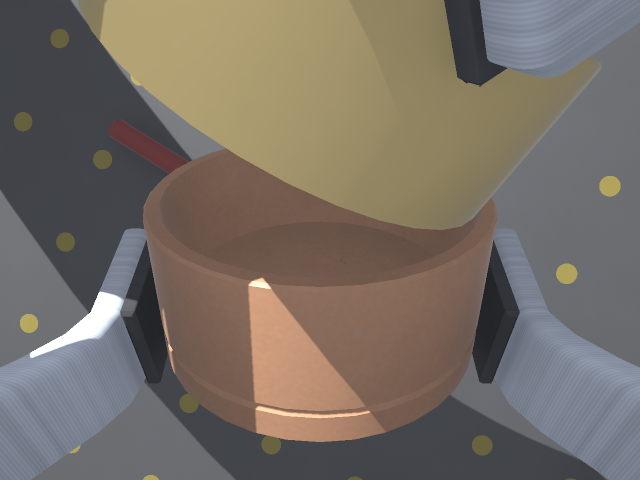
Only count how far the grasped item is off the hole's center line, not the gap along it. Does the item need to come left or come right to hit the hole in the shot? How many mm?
Right, 1.9 mm
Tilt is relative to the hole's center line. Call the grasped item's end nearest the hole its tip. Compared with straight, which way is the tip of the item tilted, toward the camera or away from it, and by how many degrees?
Away from the camera, 5.3°
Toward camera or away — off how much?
13.1 mm toward the camera.
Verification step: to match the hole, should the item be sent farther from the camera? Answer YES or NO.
YES
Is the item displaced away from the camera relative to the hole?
No
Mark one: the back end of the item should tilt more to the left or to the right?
left
